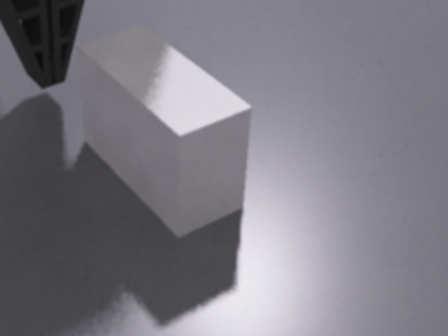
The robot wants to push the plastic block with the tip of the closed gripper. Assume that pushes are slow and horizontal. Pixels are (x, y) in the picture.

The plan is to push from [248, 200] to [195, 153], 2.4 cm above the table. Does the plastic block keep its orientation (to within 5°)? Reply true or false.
true
